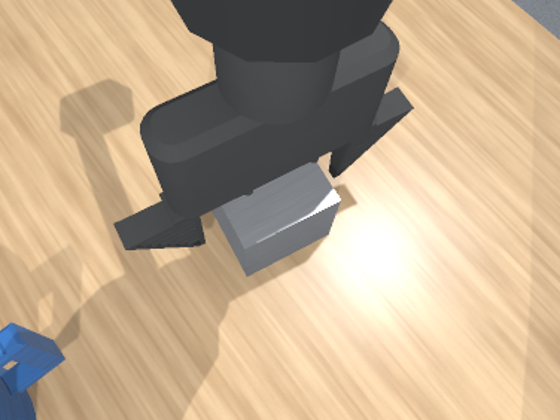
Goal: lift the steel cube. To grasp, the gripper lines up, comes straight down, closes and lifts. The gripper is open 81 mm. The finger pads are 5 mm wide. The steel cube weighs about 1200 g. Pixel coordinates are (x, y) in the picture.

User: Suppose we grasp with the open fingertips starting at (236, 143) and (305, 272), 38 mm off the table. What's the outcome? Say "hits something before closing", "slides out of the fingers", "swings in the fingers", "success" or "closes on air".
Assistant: success
